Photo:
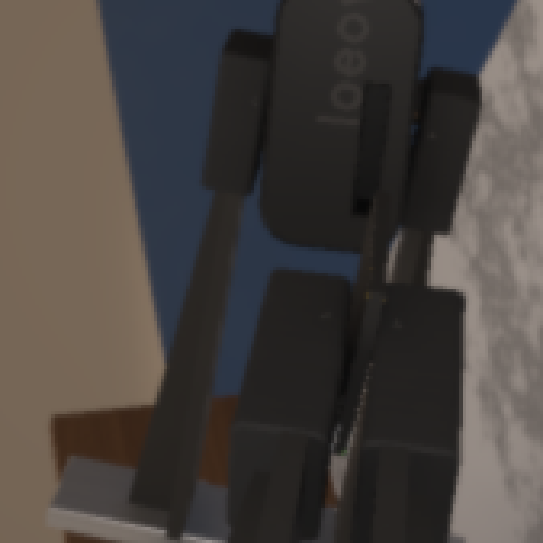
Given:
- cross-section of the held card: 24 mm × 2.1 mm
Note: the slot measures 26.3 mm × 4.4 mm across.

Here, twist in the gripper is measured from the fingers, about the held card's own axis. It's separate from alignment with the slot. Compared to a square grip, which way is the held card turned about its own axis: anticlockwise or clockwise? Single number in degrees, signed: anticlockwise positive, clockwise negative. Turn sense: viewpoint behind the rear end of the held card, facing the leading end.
-6
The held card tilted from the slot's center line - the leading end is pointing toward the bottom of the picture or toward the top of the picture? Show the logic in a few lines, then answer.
Leading end at (365, 263)
30 mm back along its center line: (358, 369)
If it were straight, that would be at (359, 336)
The difference has a component of 33.5 px toward the bottom of the picture
At about 7.51 px/mm, that's 33.5 / 7.51 = 4.5 mm
Its rear end leans asin(4.5 / 30) = 9° that way, so its leading end points toward the top of the picture
Answer: up
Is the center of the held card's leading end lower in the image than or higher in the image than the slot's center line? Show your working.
Leading end at (365, 263), slot at (371, 151)
Gap along the axis ≈ 68.0 mm
Pushed straight in, it lands at (375, 160)
Its miss has a component of 8.4 px toward the bottom of the picture
Scale that way ≈ 4.93 px/mm
Offset = 8.4 / 4.93 = 1.7 mm
Answer: lower
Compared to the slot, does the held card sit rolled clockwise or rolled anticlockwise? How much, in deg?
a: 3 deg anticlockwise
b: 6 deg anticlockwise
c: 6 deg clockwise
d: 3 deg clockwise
c
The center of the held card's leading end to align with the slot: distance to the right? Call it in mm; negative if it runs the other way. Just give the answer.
-0.9
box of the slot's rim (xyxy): [353, 85, 389, 216]
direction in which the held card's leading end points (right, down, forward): [0.10, -0.38, 0.92]
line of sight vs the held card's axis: 26 deg
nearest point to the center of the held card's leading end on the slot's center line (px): (359, 252)
